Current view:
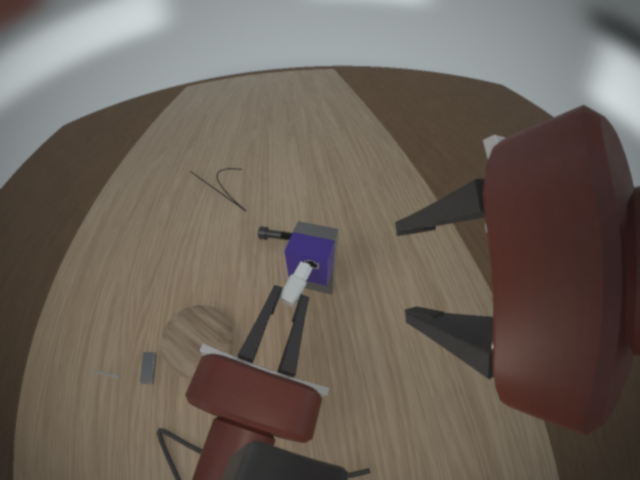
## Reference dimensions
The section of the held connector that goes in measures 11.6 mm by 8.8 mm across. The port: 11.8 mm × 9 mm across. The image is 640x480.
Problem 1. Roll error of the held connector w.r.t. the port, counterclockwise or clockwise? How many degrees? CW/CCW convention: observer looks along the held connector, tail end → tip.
Unclear from this view: somewhere between 29° clockwise and 3° counterclockwise. I'd look again from closer, or from another side.
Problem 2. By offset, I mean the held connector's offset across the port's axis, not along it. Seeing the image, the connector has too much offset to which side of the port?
The left
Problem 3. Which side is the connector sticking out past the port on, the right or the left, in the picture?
left
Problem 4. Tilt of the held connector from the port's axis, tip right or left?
right
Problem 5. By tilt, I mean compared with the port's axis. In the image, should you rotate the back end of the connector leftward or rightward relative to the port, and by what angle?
Rightward, 7°
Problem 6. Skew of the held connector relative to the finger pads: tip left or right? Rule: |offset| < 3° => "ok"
right
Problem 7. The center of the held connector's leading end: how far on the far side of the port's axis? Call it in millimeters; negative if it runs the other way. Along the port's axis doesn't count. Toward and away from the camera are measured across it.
0
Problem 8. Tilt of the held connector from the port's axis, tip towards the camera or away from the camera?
towards
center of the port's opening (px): [311, 264]
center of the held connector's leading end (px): [306, 265]
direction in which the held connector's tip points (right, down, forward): [0.42, -0.75, 0.51]
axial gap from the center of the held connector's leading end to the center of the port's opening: 3 mm
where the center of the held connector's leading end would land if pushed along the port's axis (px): [307, 263]
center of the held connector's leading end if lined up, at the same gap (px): [310, 267]
